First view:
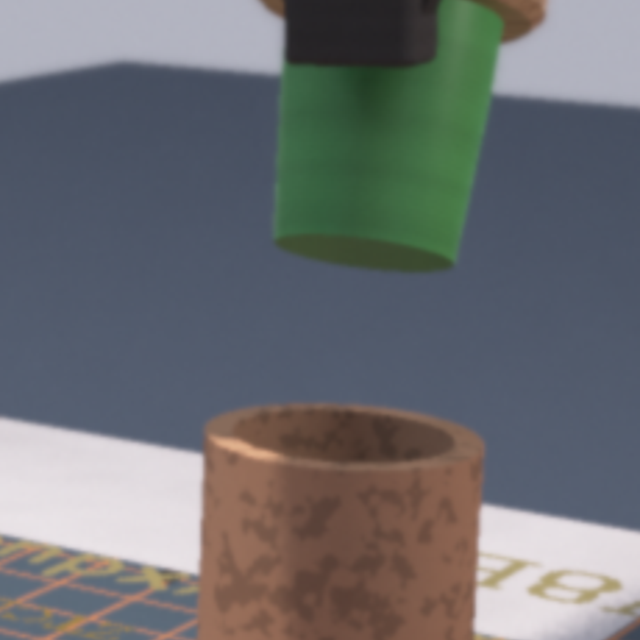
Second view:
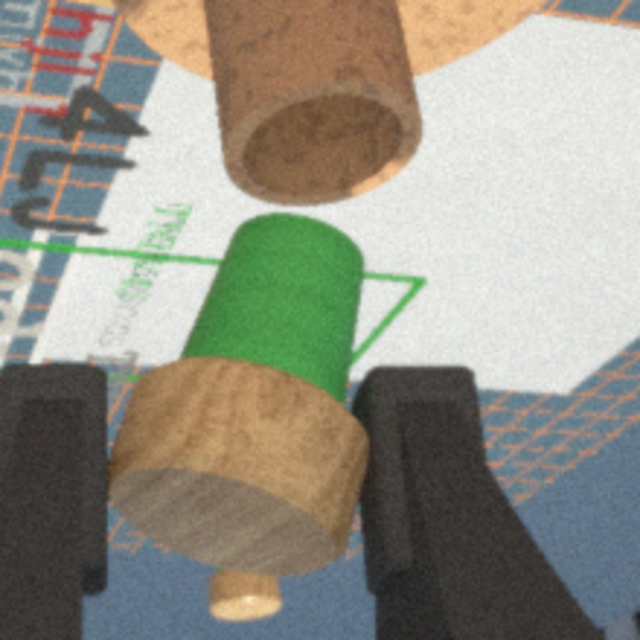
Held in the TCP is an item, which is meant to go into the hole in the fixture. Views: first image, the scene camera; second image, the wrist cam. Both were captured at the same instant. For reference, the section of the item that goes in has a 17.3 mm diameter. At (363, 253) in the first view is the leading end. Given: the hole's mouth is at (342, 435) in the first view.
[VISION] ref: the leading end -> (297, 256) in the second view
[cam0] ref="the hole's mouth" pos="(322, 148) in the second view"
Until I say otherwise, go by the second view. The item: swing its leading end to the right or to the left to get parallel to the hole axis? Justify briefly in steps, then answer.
Leading end at (297, 256)
30 mm back along its center line: (225, 503)
If it were straight, that would be at (336, 517)
The difference has a component of 105.6 px to the left
At about 10.43 px/mm, that's 105.6 / 10.43 = 10.1 mm
Its rear end leans asin(10.1 / 30) = 20° that way, so its leading end points to the right
Answer: Left

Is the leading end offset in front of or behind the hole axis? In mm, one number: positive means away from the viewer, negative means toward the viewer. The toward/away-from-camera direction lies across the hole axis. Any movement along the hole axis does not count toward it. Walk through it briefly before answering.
The second view: leading end at (297, 256), hole at (322, 148)
The first view: leading end at (363, 253), hole at (342, 435)
Let g be the gap along the axis, d the offset away from the second view's camera, and s the offset to the right in the second view
s ≈ -4.5 mm
In the second view it looks 10.6 mm out along the axis: 0.8 g + 0.6 d + 0.01 s = 10.6
In the first view it looks 1.0 mm across the axis (right is positive): -1.0 d + 0.05 s = 1.0
Solving: g = 14.2 mm, d = -1.2 mm
Answer: -1.2

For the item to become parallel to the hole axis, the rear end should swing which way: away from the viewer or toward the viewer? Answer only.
Away

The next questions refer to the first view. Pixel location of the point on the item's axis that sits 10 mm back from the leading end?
(378, 135)

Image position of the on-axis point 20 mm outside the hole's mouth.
(353, 192)

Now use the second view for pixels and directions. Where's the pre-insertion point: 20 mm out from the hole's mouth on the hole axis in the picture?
(347, 300)

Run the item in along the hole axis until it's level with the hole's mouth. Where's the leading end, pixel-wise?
(281, 149)

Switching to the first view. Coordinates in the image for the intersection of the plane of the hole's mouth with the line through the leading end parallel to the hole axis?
(355, 423)

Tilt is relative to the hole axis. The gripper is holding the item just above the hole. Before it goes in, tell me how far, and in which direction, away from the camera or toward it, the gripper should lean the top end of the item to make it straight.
20 degrees, toward the camera

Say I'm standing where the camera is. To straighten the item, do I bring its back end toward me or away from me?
Toward

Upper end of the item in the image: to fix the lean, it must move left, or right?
left

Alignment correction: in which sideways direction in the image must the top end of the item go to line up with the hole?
Left
